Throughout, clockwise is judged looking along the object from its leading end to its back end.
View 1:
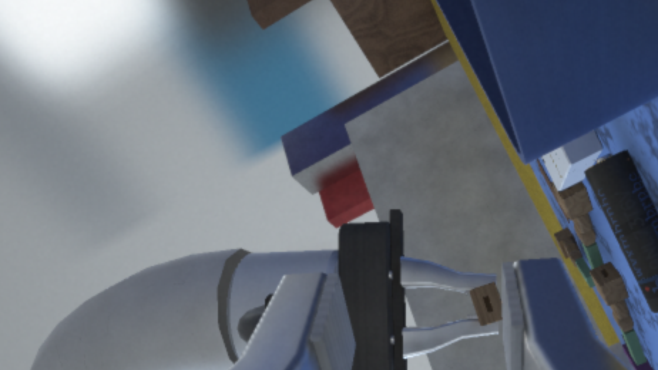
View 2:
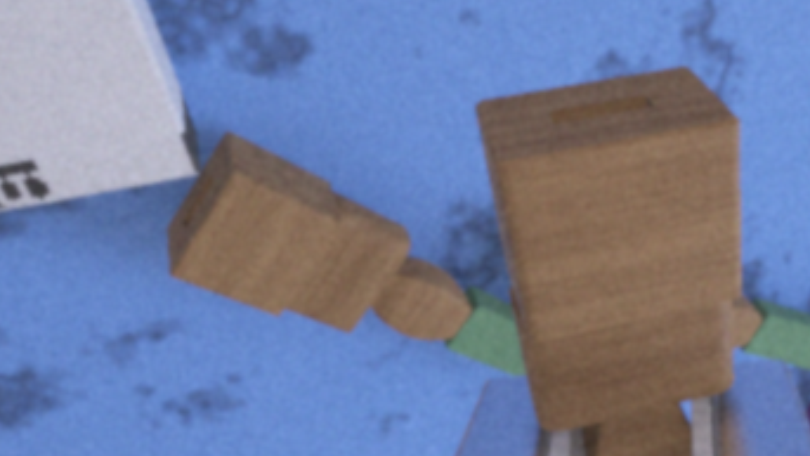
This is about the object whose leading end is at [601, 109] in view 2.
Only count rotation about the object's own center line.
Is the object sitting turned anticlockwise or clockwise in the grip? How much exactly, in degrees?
16.6° anticlockwise

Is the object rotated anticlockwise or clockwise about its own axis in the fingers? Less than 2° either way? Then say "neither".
anticlockwise
